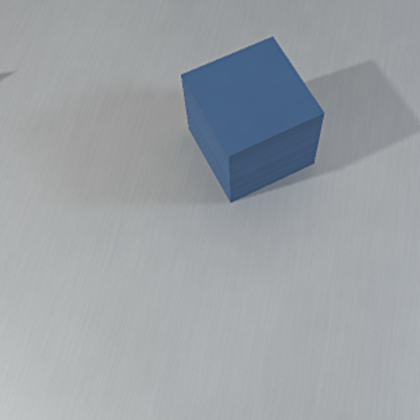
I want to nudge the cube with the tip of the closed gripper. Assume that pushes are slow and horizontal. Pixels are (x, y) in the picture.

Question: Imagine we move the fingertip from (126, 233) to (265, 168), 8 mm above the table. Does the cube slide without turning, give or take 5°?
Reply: No
